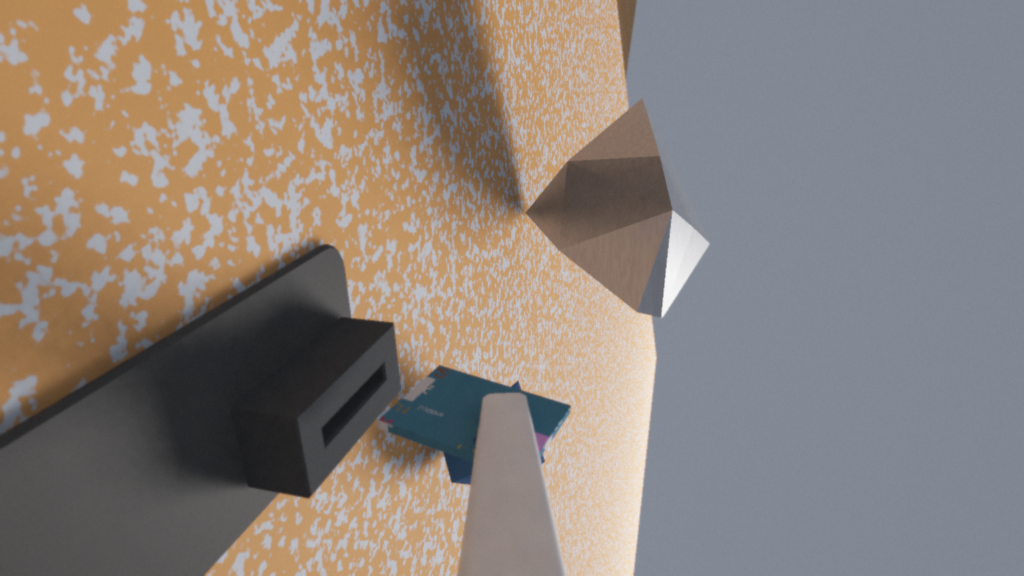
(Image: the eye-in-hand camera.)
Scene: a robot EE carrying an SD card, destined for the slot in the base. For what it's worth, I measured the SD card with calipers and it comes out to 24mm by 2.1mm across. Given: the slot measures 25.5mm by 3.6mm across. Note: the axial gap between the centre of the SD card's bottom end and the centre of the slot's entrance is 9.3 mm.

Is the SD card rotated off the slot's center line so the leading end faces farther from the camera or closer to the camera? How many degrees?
farther, 4°
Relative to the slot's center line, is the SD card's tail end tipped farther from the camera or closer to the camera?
closer
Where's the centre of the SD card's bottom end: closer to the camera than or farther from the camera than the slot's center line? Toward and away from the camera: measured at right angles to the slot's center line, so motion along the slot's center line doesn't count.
farther
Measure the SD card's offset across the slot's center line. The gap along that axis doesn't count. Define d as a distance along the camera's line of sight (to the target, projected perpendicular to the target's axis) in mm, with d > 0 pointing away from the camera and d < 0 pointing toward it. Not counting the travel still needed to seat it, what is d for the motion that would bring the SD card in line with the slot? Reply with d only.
-5.2
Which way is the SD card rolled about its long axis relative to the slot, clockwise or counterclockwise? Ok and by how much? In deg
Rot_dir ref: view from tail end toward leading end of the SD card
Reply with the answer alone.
0°
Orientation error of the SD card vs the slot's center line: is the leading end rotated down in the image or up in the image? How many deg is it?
up, 9°
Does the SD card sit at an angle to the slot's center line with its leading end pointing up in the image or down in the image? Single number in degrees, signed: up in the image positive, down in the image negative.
9
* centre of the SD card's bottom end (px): (410, 394)
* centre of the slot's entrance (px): (357, 401)
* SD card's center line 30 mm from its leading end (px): (540, 437)
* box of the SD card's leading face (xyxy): [376, 364, 438, 428]
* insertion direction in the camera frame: [-0.96, -0.08, 0.28]
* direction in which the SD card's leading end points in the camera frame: [-0.91, -0.23, 0.36]
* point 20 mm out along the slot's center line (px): (446, 414)
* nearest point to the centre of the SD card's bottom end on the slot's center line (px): (397, 407)
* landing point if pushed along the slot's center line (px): (370, 388)
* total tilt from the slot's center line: 10°
